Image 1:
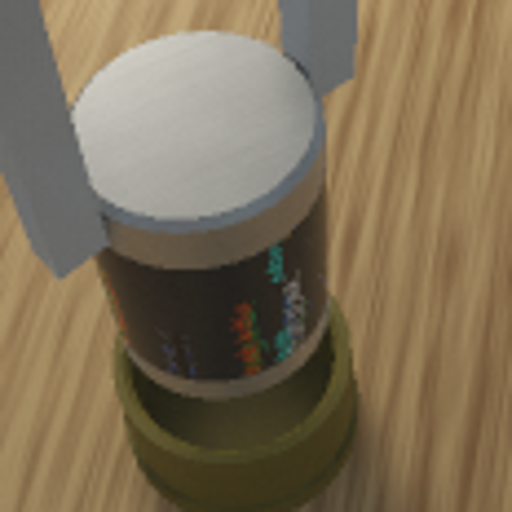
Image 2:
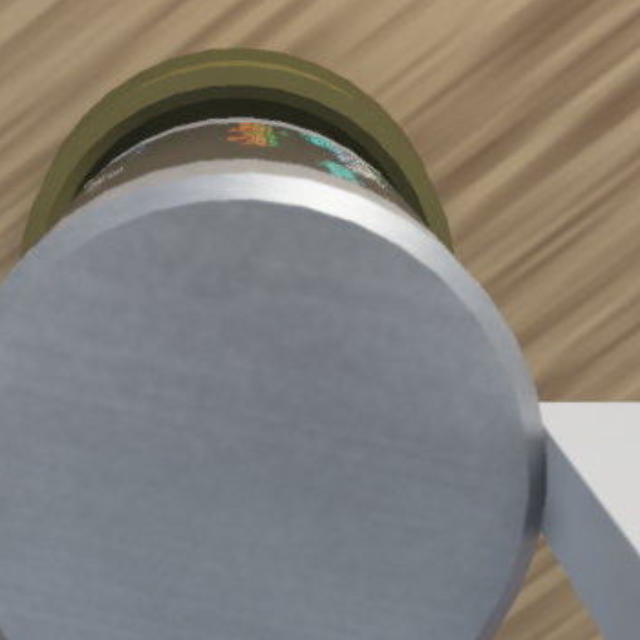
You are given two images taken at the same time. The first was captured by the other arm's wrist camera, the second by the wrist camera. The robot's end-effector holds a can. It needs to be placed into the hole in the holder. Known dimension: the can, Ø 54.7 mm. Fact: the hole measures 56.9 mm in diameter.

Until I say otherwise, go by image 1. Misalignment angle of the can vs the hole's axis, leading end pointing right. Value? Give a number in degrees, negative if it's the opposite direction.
0
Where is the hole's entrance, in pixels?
(231, 353)
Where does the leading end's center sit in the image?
(223, 307)
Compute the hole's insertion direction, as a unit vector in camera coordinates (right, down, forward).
[-0.05, 0.38, 0.92]
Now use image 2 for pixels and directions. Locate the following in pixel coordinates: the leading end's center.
(238, 317)
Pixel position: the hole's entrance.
(236, 286)
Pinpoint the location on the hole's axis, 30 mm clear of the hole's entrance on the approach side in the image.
(236, 325)
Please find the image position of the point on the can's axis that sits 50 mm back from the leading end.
(238, 412)
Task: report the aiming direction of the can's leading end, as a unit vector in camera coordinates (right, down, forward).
[0.02, -0.16, 0.99]
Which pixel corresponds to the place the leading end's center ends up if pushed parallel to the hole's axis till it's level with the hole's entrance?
(237, 287)
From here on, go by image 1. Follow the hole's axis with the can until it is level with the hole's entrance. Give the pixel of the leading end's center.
(232, 353)
